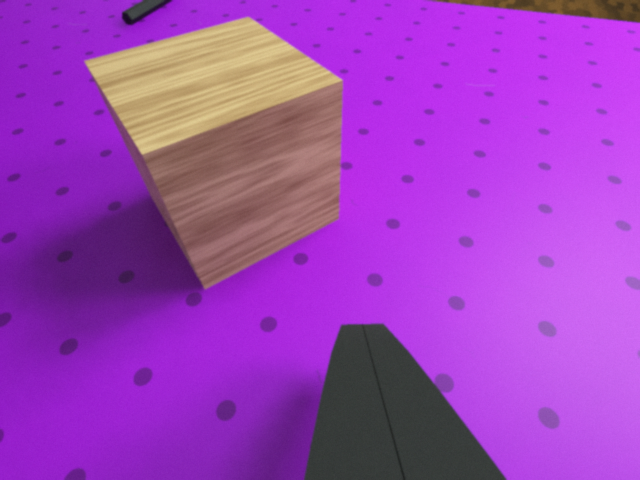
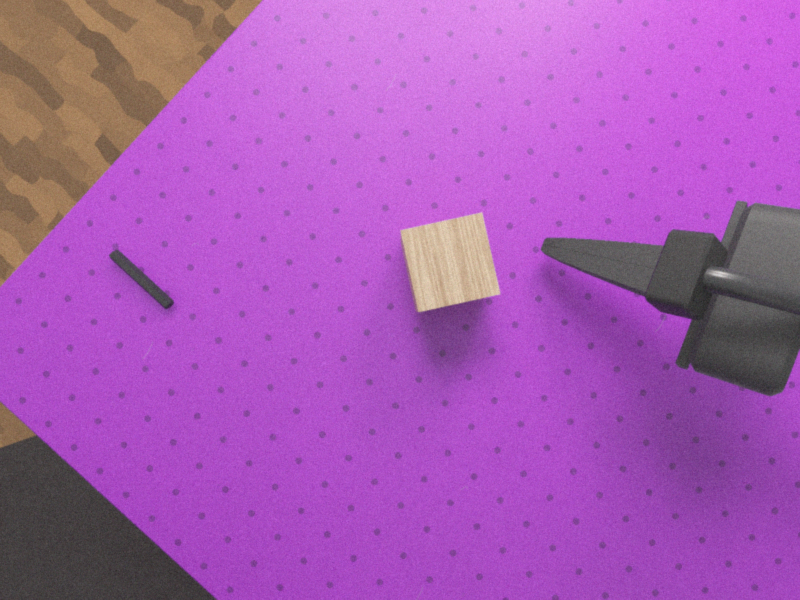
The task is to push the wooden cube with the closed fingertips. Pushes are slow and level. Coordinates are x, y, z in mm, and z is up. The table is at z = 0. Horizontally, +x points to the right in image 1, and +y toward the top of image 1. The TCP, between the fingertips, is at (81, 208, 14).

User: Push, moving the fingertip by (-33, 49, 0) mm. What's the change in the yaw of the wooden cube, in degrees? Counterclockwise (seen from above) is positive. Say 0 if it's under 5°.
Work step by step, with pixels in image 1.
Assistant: The push goes from (361, 334) to (256, 206).
In image 1, it goes mostly up.
The center of mass is at (227, 149). Projected to the push's height, it's at (234, 180).
The push's line passes through the center of mass.
Pushing up, through the center of mass, slides it with almost no turn.
Answer: 0
